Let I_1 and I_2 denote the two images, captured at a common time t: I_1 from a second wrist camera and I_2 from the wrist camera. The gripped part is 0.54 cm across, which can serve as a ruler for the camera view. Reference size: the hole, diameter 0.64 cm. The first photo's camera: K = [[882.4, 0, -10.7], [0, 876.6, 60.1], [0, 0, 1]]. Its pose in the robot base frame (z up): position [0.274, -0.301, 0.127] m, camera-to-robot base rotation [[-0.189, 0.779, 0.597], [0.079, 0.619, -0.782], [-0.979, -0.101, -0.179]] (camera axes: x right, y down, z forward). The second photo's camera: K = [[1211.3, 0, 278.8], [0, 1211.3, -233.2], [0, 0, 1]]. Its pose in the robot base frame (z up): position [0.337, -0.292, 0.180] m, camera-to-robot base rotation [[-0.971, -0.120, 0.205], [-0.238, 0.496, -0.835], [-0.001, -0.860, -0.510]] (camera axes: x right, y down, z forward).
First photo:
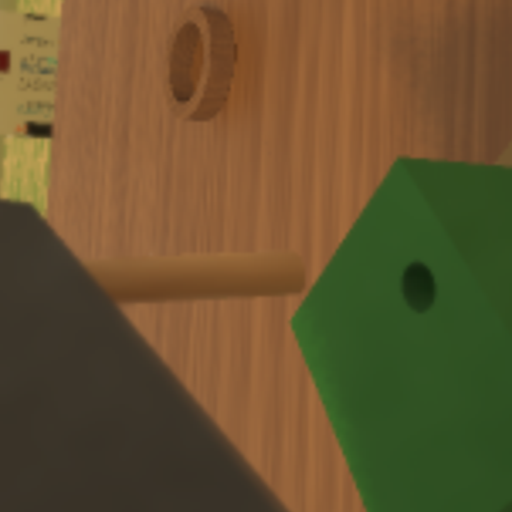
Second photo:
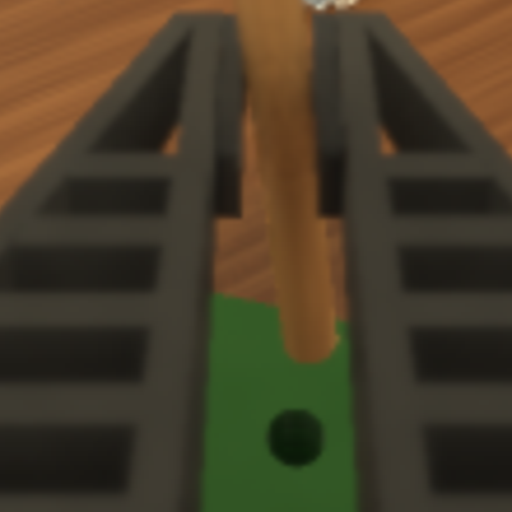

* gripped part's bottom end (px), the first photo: (293, 272)
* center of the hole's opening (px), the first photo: (418, 286)
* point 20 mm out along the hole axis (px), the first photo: (272, 278)
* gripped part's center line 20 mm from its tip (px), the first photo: (138, 280)
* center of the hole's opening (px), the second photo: (295, 437)
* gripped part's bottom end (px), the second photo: (309, 338)
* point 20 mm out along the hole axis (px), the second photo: (297, 321)
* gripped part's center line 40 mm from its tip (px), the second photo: (277, 63)
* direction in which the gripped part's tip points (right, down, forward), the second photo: [0.08, 0.83, 0.56]
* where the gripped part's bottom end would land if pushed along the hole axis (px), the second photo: (307, 440)
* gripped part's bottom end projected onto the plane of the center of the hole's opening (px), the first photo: (423, 280)
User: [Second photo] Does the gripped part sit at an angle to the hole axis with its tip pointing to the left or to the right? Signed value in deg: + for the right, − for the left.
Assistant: 4
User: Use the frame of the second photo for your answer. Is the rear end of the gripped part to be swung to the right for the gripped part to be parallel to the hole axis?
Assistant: yes
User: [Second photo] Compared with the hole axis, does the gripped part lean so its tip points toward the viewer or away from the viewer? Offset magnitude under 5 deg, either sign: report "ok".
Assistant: ok
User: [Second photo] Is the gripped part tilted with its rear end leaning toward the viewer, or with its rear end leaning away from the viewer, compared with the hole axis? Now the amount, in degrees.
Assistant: toward, 4 deg
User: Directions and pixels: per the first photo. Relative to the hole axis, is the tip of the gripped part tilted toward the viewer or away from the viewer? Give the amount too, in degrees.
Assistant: 0 deg
